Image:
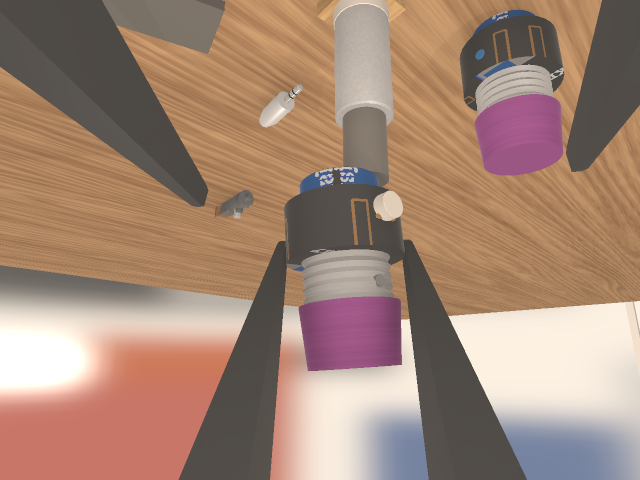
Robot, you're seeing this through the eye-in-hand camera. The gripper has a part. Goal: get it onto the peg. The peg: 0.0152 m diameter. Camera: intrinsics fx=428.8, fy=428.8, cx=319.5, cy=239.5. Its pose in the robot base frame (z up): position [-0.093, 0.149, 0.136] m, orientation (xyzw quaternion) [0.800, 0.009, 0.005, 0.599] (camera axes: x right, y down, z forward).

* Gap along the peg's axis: 1.0 mm

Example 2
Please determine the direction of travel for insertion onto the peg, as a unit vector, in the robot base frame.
[0.00, 0.00, -1.00]
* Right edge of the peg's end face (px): (389, 180)

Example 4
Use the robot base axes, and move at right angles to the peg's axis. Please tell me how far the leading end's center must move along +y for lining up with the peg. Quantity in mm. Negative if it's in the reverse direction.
0.4
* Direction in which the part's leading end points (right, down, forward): [-0.07, -0.96, 0.28]
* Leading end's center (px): (338, 184)
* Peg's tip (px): (366, 180)

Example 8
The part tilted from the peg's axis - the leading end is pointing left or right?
Left
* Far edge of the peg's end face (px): (365, 189)
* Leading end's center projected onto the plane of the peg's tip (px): (338, 181)
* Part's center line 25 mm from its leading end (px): (345, 256)

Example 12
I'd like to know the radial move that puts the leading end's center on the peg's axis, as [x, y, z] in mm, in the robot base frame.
[9.1, 0.4, 0.0]
